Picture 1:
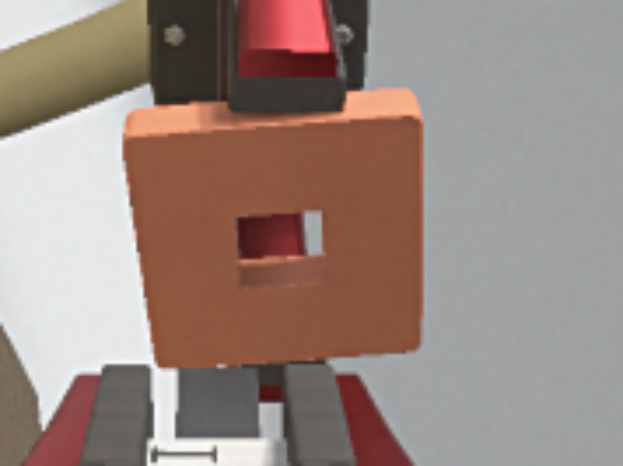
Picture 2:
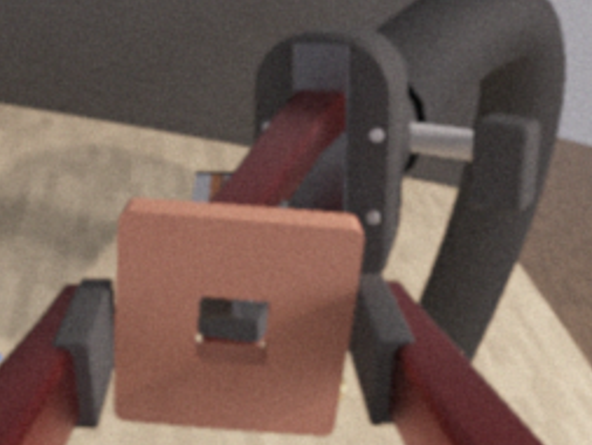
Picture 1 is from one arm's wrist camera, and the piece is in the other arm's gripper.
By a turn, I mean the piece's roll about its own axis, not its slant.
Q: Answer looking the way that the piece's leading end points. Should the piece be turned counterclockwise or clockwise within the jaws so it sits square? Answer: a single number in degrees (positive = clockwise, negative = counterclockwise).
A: -5
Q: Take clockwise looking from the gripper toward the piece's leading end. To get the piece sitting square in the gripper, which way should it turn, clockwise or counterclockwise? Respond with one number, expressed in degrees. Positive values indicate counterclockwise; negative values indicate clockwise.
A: 5
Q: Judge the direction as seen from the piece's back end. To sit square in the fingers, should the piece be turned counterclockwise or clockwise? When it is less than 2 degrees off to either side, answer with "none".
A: Counterclockwise
